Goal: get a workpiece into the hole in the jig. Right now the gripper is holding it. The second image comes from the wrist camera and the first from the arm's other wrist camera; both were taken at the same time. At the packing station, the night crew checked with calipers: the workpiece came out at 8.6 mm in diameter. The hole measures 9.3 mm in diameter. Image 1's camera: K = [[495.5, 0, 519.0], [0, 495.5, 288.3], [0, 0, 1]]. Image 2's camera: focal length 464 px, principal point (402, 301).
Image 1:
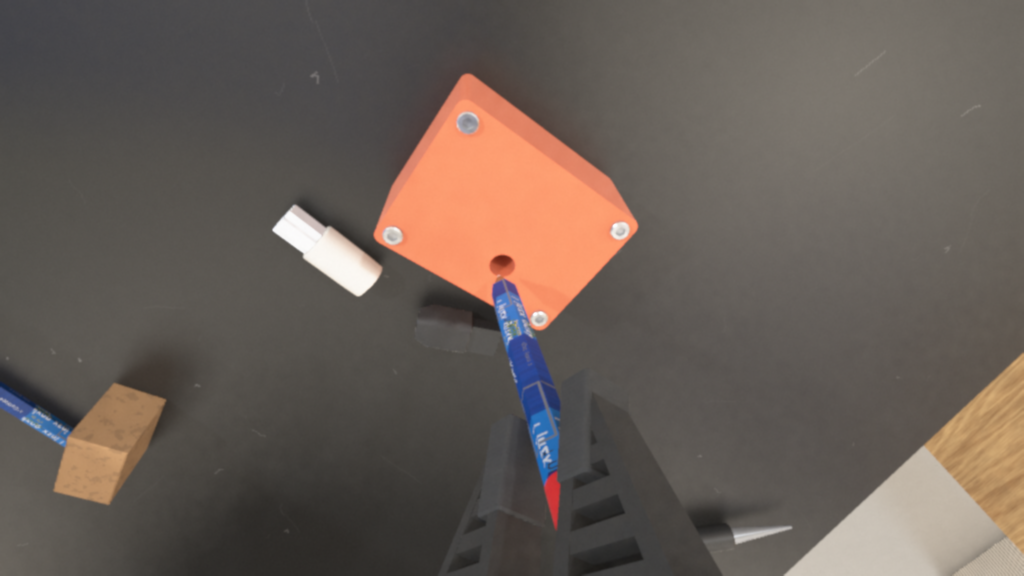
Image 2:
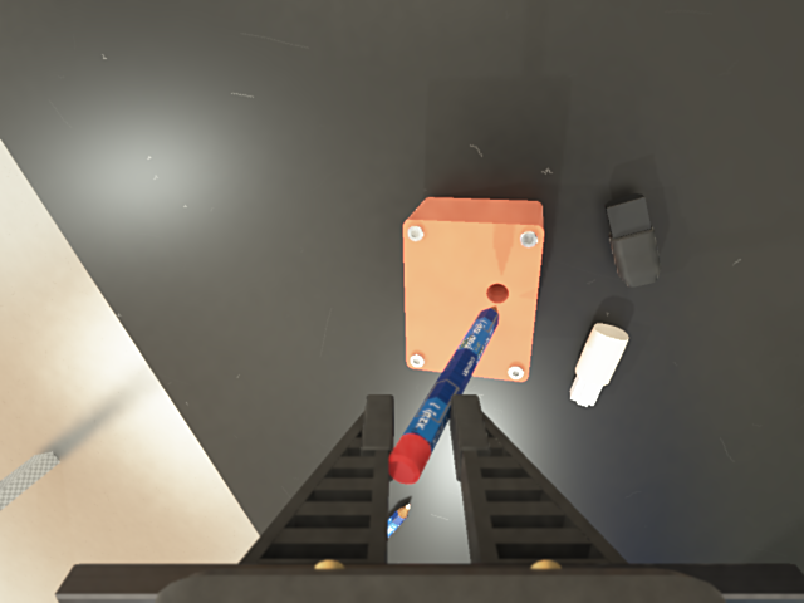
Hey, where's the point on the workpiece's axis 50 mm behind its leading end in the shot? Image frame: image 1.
(526, 360)
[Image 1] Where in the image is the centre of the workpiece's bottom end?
(498, 276)
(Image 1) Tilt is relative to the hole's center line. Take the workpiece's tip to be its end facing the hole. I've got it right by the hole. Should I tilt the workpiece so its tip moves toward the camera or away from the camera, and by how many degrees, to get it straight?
Tip toward the camera, 5.9°
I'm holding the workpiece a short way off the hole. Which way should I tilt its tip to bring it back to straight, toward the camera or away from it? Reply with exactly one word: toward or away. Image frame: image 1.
toward
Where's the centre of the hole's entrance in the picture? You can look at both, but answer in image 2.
(497, 293)
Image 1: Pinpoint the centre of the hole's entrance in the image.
(502, 265)
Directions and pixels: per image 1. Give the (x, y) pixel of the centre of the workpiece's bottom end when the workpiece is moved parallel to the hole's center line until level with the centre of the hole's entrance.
(497, 263)
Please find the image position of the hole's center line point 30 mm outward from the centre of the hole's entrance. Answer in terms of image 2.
(491, 327)
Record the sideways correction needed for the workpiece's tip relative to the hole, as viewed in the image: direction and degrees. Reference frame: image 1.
Right, 6.6°
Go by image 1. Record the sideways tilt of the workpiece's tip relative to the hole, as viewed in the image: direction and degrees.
Left, 6.6°
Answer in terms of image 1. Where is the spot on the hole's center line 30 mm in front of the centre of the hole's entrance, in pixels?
(506, 316)
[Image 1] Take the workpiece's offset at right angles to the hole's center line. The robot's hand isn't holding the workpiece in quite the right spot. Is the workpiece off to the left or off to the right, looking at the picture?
It's off to the left.
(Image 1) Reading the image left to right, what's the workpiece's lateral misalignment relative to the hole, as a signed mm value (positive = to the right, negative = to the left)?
-1.5 mm
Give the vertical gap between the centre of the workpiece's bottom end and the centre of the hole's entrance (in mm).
8.6 mm
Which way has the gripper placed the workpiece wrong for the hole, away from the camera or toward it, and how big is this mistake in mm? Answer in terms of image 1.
Toward the camera, 1.2 mm.
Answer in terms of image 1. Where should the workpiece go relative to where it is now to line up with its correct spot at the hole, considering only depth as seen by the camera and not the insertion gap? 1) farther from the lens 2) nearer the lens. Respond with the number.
1
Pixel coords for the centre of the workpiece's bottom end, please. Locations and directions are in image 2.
(495, 306)
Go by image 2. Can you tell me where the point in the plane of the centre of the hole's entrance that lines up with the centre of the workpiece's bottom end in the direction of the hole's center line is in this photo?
(497, 297)
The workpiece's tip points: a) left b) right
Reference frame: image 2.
b
